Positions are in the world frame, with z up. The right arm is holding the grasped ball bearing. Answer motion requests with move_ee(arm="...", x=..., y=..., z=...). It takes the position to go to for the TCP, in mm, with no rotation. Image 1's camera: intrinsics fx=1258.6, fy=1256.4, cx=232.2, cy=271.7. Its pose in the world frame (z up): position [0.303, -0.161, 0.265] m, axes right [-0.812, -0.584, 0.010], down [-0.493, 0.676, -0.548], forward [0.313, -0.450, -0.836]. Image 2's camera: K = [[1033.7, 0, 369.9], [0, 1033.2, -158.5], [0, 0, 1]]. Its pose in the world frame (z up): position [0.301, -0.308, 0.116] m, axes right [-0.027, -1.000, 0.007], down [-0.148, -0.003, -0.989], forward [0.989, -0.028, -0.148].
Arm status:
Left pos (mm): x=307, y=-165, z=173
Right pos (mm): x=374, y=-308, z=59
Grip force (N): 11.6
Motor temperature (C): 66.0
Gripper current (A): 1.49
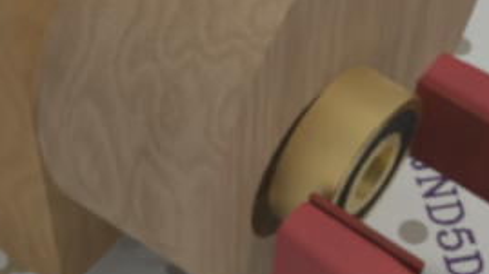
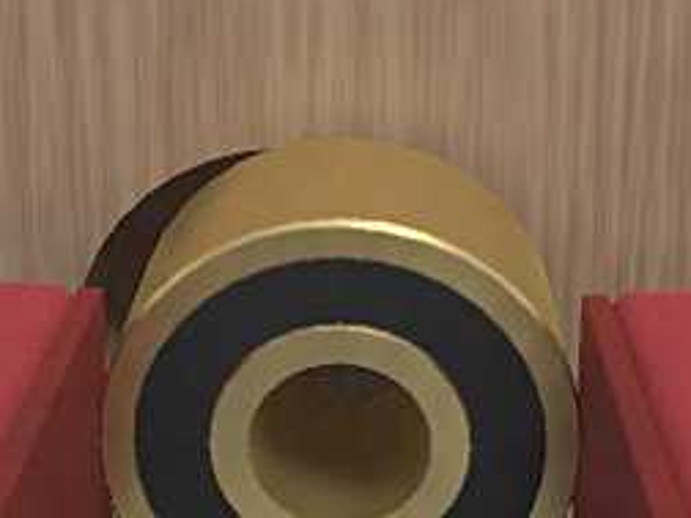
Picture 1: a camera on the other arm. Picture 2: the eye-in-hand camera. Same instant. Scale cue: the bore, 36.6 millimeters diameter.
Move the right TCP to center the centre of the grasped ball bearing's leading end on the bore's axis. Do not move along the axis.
move_ee(arm="right", x=374, y=-303, z=57)
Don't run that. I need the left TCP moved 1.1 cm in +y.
move_ee(arm="left", x=307, y=-154, z=173)
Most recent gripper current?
1.49 A
